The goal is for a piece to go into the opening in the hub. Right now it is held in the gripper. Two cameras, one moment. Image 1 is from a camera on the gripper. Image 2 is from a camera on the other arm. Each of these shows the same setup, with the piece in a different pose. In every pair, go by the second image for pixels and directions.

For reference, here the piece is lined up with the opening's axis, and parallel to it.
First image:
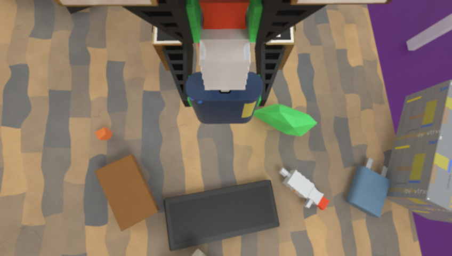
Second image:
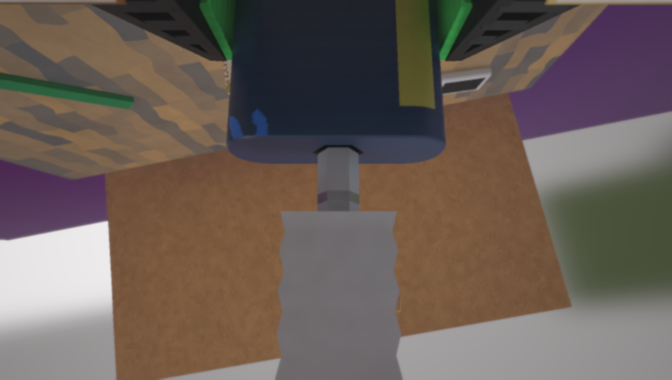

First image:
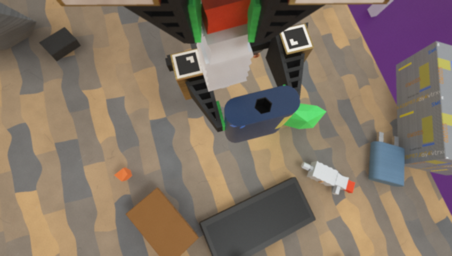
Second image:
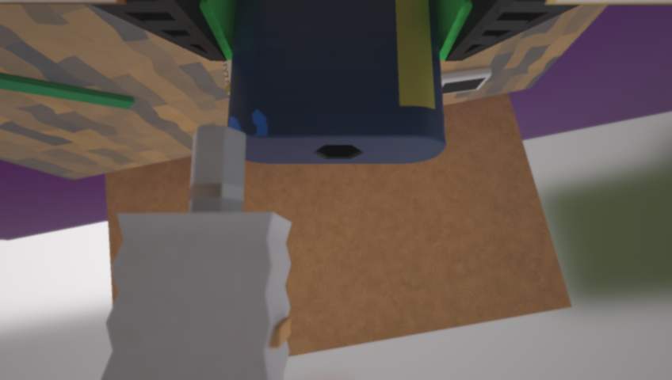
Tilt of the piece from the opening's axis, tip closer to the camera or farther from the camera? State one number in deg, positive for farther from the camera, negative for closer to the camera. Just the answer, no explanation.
-2
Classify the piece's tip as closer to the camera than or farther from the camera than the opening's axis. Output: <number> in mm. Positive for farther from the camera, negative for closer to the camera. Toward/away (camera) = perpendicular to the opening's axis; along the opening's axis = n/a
-14
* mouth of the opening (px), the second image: [338, 152]

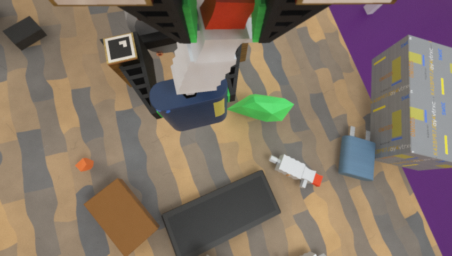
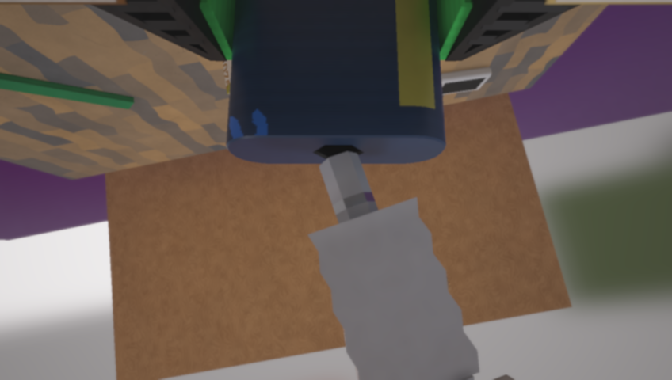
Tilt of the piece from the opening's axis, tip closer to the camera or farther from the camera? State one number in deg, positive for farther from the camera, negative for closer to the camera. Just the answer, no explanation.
-1
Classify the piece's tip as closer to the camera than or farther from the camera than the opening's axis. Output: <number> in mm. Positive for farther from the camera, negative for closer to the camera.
0
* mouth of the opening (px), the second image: [338, 152]

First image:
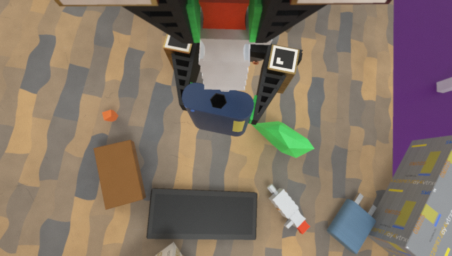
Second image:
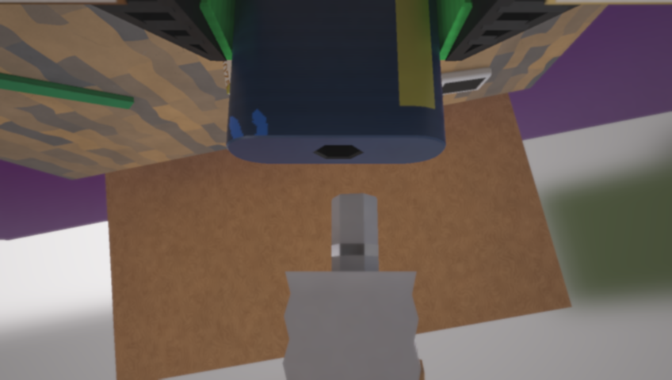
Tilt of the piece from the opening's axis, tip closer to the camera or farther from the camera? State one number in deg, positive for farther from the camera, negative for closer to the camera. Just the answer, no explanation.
0
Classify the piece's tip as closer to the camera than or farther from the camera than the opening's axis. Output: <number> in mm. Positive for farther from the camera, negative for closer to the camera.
-5
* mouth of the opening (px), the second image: [338, 152]

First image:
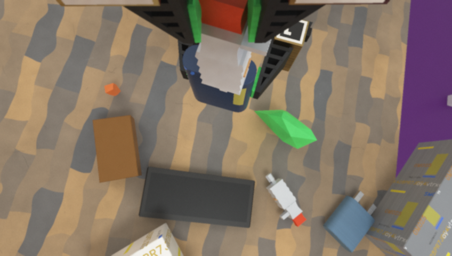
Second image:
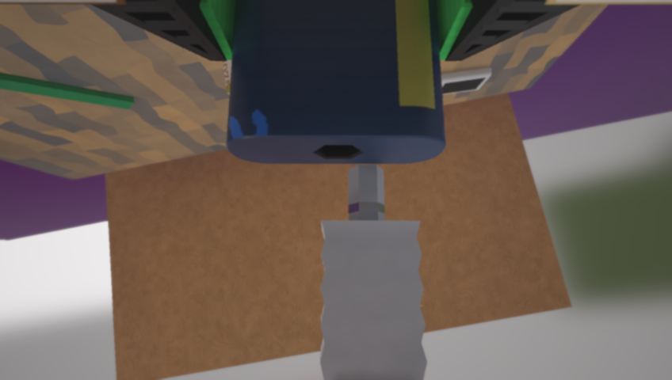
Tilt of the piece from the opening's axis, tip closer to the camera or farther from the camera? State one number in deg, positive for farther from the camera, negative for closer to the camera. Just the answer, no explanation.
0
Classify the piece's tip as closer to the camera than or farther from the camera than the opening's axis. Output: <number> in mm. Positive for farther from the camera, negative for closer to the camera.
+11
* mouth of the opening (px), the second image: [338, 152]

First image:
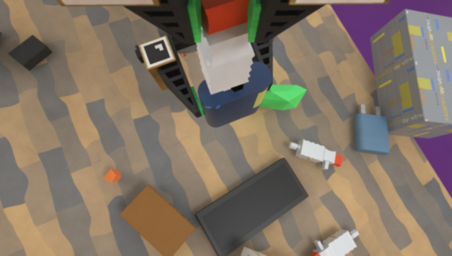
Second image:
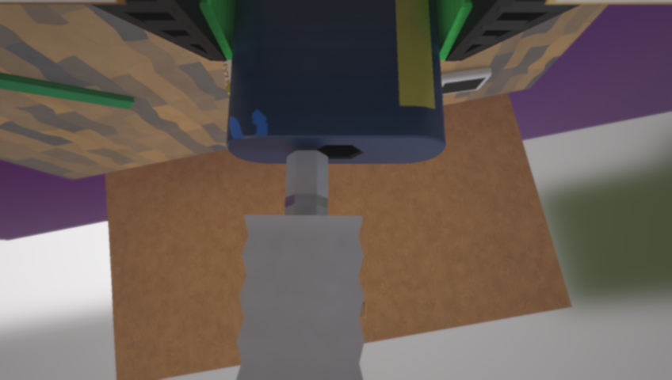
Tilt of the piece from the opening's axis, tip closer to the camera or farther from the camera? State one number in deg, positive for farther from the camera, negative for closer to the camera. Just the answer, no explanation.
0
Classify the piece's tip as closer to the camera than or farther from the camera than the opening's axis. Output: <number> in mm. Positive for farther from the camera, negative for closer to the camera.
-1
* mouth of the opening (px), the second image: [338, 152]
